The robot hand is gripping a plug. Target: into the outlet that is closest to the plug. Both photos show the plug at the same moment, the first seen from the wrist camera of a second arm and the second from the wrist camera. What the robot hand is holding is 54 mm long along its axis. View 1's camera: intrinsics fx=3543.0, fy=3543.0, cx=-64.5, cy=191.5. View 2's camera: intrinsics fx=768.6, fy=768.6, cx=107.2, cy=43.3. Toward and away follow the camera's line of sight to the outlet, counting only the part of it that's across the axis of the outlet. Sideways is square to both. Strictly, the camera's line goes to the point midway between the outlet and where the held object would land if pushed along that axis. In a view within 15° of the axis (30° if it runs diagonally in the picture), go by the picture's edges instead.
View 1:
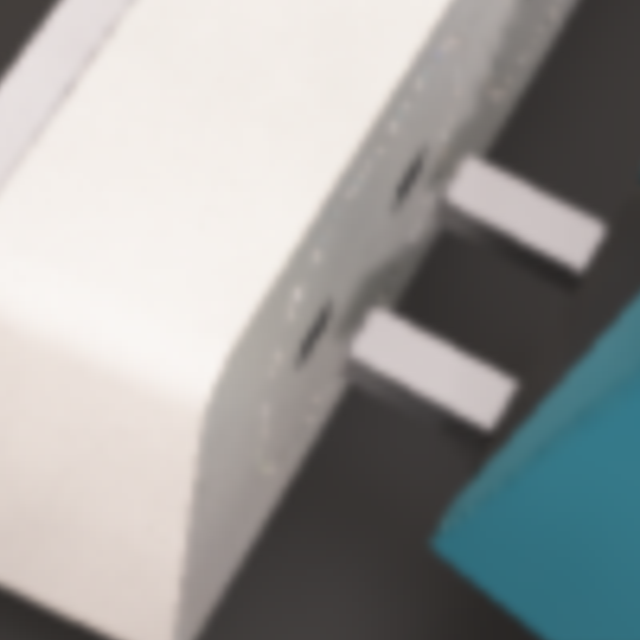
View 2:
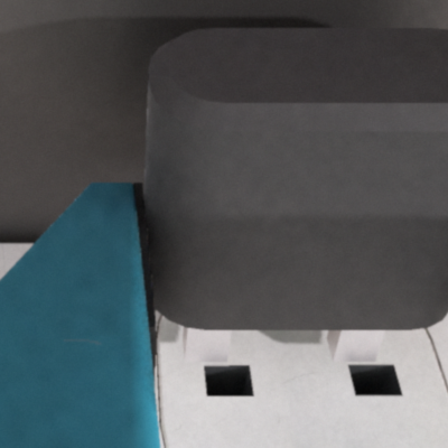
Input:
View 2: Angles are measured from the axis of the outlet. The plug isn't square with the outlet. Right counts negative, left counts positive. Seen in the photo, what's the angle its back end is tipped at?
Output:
3°
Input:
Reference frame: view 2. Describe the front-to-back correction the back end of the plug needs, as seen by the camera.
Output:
Leaning toward the camera
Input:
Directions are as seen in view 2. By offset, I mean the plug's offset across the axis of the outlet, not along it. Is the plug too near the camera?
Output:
No
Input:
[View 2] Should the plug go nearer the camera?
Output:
Yes
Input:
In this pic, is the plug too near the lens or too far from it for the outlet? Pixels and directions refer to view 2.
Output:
Too far
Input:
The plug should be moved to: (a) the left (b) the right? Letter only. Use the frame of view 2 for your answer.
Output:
b
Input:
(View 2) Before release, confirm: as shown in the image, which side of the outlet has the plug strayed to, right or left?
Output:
Left
